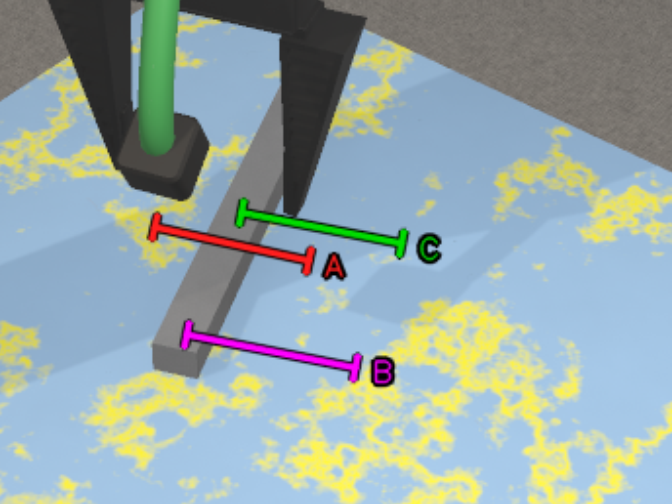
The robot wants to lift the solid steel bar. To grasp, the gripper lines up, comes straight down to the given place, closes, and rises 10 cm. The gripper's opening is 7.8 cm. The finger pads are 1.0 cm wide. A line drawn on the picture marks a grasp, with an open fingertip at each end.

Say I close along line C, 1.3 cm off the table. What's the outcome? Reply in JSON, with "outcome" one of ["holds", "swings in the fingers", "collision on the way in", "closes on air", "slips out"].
{"outcome": "collision on the way in"}
